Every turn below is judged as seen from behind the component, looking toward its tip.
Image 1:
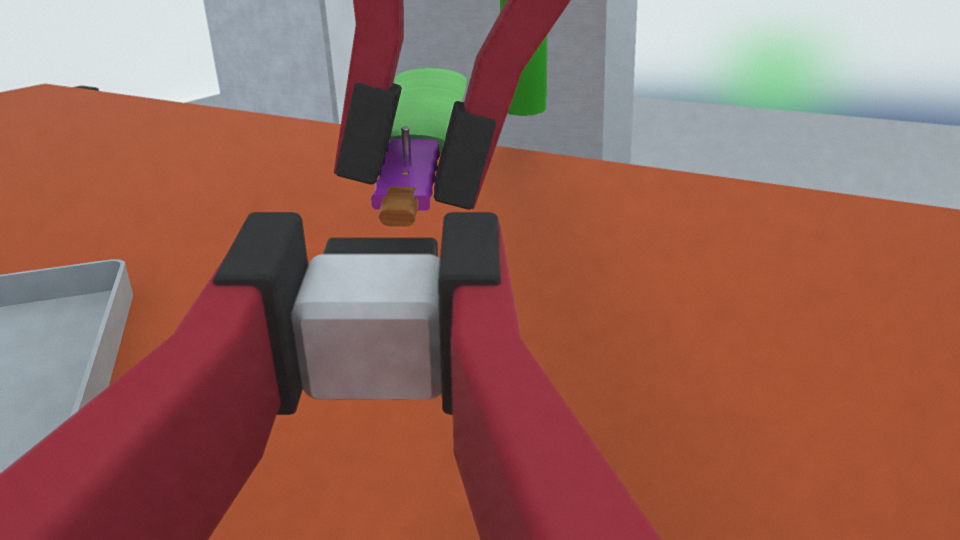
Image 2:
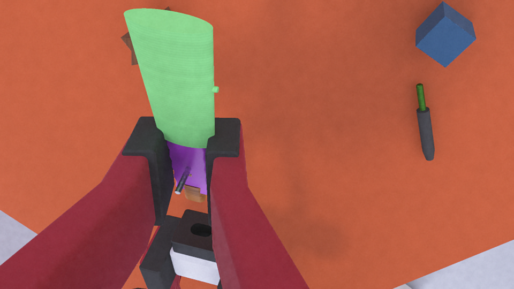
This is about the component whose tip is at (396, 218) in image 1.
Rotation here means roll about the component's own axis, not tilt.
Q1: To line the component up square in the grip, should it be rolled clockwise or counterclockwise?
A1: counterclockwise
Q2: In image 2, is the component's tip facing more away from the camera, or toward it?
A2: away
